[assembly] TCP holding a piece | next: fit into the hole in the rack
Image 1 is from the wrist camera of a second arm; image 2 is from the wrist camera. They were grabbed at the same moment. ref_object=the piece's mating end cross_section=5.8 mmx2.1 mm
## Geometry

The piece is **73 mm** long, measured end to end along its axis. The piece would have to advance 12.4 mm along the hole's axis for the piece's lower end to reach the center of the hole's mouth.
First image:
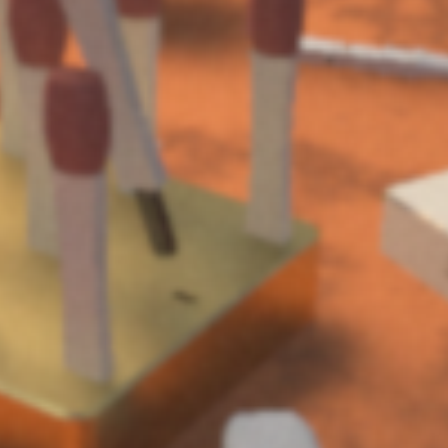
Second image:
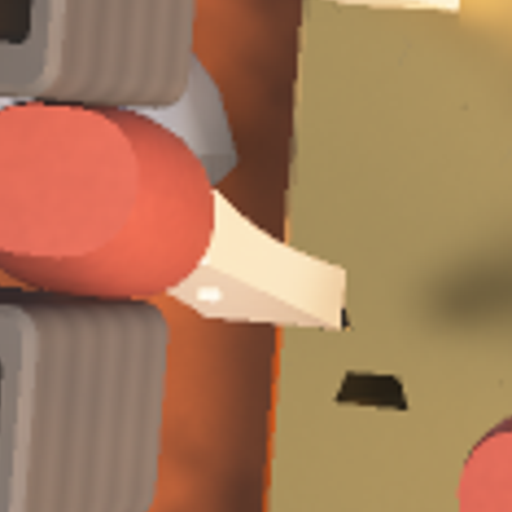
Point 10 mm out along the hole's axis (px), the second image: (320, 396)
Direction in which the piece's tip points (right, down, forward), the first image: [0.22, 0.80, 0.56]
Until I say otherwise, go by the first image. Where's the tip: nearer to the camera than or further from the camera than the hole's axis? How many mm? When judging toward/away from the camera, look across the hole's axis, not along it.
4.9 mm nearer
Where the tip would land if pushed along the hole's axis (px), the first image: (165, 310)
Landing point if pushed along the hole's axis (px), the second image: (382, 310)
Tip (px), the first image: (165, 255)
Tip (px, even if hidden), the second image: (317, 314)
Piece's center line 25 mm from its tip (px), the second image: (248, 279)
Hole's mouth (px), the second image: (372, 390)
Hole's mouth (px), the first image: (184, 297)
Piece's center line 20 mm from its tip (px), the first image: (137, 162)
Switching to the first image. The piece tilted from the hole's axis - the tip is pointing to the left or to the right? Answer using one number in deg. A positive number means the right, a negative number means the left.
15
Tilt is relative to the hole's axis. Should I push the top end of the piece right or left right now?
Right
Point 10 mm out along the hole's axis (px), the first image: (184, 253)
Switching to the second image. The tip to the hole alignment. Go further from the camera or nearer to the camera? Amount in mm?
1.4 mm further
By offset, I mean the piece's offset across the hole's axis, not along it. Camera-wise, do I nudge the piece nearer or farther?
farther
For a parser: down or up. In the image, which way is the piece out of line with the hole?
up
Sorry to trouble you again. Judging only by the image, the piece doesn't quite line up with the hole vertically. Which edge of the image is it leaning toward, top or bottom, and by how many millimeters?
Top, 6.0 mm
